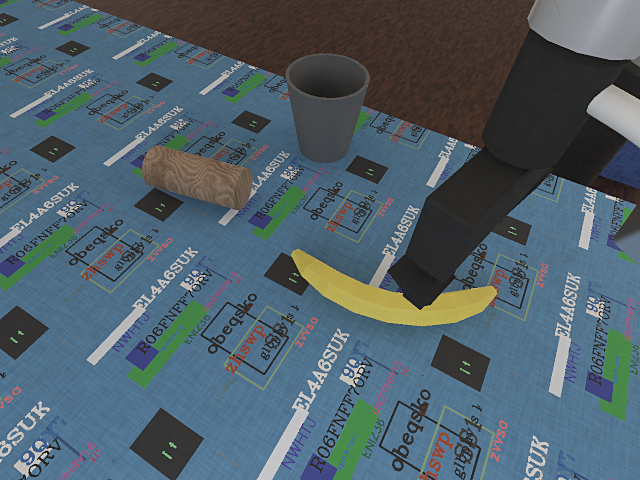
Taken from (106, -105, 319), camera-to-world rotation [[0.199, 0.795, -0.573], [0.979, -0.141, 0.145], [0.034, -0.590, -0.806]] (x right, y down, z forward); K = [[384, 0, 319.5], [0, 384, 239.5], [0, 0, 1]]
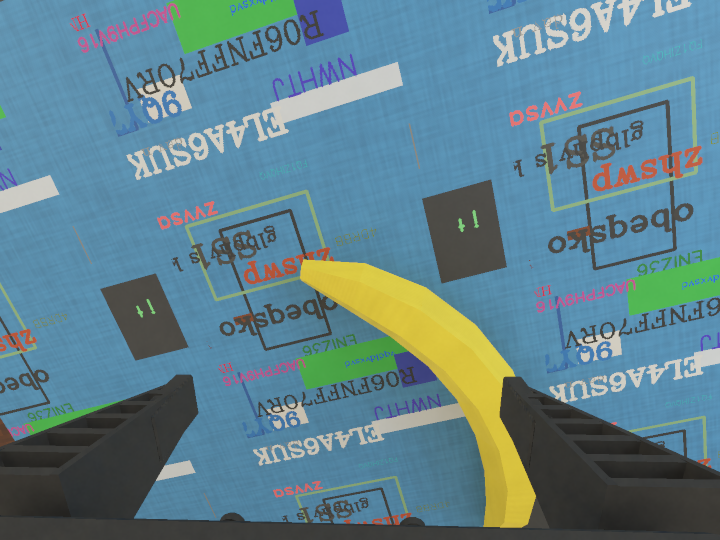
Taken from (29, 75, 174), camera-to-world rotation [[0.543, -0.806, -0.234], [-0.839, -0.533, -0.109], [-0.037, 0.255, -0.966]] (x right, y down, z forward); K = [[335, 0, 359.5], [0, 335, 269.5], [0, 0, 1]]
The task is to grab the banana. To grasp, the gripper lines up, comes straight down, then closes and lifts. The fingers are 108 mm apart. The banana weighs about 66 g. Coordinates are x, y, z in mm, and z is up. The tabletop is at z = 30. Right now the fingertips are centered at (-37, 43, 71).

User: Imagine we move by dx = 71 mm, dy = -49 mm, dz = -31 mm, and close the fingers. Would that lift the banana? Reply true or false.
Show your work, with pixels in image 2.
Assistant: Open fingertips: (411, 283) and (681, 282)
Their height above the table: 11 mm
Way in: a finger hits the banana at (412, 311).
Answer: false

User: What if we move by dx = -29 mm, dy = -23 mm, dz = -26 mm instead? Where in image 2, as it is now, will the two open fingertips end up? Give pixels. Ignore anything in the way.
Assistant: (242, 429) and (478, 432)
